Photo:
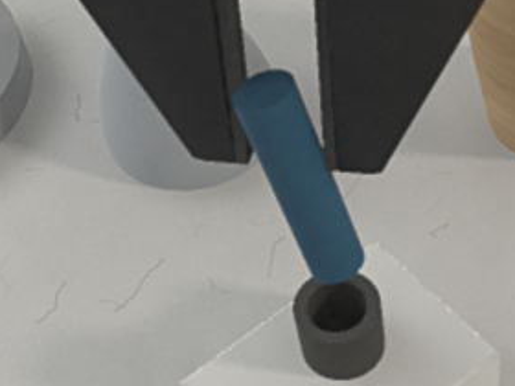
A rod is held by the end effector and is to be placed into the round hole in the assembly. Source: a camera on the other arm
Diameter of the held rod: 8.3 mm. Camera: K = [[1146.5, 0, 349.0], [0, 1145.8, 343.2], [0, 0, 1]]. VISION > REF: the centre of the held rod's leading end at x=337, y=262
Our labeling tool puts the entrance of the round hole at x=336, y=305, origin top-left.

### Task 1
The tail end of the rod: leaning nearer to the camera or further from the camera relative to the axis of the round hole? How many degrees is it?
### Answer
13 deg further
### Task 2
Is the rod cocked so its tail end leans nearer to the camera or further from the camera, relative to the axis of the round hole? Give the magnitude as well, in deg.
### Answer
13 deg further
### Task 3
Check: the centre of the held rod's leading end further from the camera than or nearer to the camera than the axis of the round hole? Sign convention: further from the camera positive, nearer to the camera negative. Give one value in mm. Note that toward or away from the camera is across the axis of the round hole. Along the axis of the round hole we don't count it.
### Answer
-0.2
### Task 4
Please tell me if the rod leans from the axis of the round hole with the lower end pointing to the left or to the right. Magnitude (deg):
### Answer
11 deg right
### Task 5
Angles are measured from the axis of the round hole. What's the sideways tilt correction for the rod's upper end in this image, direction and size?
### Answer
Right, 11°
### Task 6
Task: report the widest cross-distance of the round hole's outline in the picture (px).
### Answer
61
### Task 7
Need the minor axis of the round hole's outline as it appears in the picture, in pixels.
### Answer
50
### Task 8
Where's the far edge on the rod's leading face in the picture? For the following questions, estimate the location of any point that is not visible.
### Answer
x=335, y=243
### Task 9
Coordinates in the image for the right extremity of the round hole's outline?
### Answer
x=366, y=300
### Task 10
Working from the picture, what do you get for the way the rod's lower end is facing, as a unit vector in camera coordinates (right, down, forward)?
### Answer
[0.29, 0.65, 0.70]
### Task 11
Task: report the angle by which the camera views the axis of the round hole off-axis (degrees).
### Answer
34
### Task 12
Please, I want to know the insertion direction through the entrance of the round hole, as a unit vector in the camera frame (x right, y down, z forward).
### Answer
[0.08, 0.52, 0.85]
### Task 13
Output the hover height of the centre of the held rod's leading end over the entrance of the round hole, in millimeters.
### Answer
11.2
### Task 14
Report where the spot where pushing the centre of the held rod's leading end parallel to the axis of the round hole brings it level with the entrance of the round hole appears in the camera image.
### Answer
x=344, y=305
